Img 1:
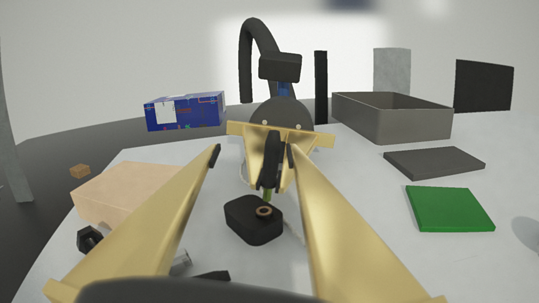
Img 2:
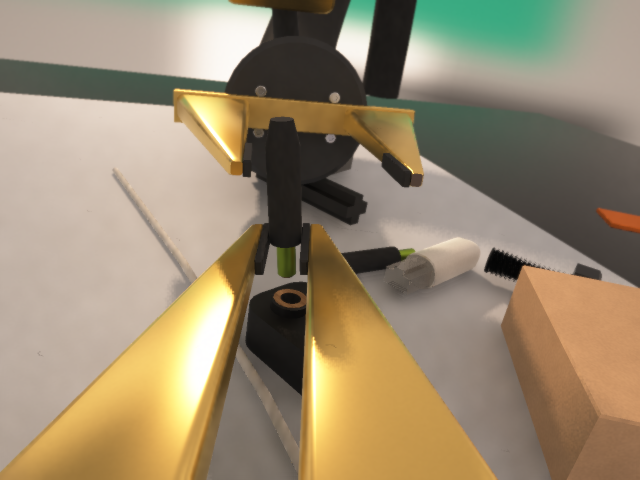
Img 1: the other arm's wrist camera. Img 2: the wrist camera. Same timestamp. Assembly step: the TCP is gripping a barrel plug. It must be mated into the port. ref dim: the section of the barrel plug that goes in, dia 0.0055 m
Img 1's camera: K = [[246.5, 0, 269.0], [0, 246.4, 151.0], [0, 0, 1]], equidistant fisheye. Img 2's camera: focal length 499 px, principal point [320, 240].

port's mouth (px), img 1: [263, 210]
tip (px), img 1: [266, 200]
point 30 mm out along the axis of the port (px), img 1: [261, 168]
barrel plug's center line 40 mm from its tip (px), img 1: [273, 140]
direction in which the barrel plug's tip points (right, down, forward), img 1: [-0.10, 0.93, 0.36]
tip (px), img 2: [286, 274]
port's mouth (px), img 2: [290, 298]
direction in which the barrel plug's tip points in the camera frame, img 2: [0.00, 0.91, 0.42]
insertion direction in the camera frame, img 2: [-0.15, 0.90, 0.42]
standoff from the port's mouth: 8 mm
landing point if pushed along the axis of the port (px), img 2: [283, 297]
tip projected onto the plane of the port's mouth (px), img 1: [267, 210]
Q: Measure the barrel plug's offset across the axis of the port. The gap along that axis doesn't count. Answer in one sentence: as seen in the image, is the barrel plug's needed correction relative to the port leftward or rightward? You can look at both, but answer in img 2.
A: Its needed correction is rightward.
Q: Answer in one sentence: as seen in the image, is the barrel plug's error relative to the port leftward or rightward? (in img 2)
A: Its error is leftward.
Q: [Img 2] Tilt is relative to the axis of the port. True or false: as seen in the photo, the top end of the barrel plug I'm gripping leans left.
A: True
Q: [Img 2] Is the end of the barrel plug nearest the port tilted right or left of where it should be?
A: right
